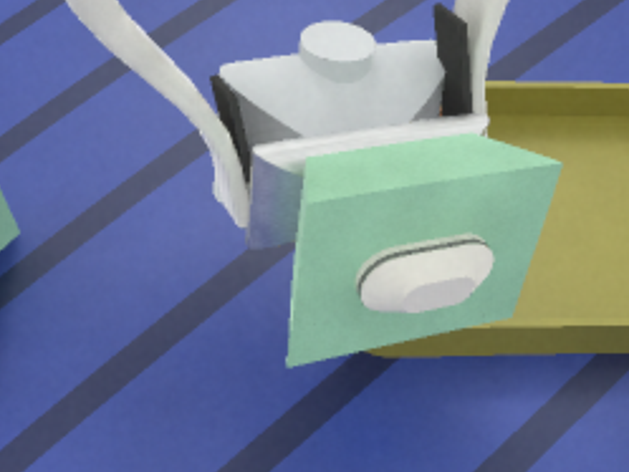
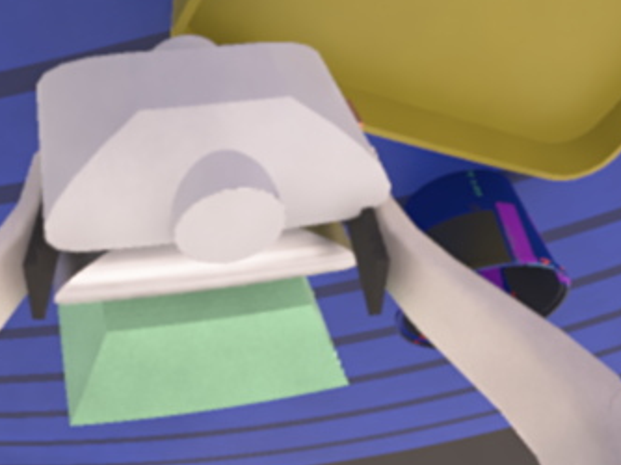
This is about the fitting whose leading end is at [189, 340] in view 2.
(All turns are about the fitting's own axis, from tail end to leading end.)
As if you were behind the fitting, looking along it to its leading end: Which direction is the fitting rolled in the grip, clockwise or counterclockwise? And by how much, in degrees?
11° counterclockwise
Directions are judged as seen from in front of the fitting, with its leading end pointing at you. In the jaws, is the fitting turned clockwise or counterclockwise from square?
clockwise
